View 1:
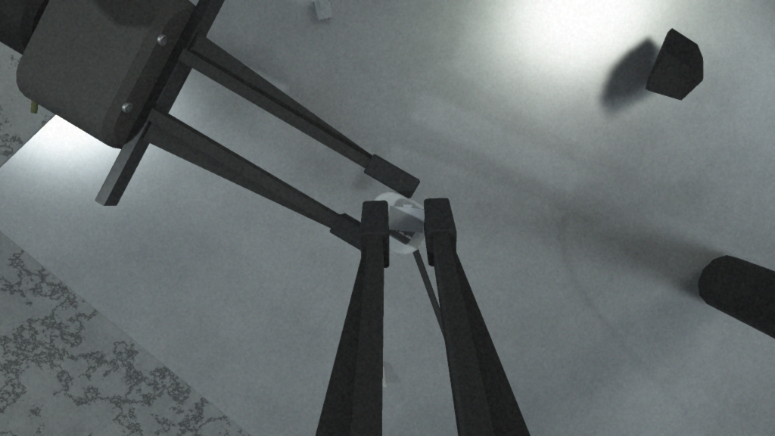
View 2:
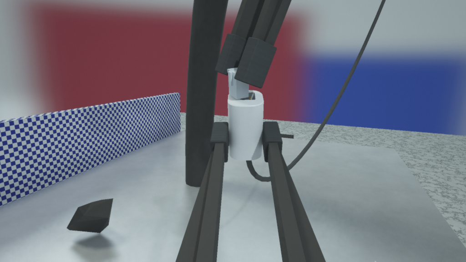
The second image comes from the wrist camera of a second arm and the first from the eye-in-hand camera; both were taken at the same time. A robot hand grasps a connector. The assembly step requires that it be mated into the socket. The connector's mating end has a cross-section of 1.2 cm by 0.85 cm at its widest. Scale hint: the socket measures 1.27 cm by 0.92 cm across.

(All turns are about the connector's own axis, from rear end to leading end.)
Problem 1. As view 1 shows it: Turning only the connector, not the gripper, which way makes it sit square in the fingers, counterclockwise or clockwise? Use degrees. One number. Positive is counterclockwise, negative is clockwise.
8
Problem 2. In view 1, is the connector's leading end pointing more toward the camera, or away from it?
away
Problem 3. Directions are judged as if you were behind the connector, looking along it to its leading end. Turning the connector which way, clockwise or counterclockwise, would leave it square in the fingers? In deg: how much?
8° counterclockwise
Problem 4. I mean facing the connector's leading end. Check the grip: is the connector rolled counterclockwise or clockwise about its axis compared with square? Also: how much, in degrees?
8° counterclockwise
